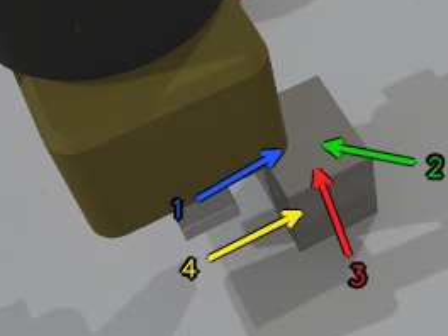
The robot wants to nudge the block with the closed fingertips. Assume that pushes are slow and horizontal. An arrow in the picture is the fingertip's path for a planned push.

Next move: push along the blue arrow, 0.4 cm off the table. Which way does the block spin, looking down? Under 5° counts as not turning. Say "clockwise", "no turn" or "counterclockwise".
clockwise
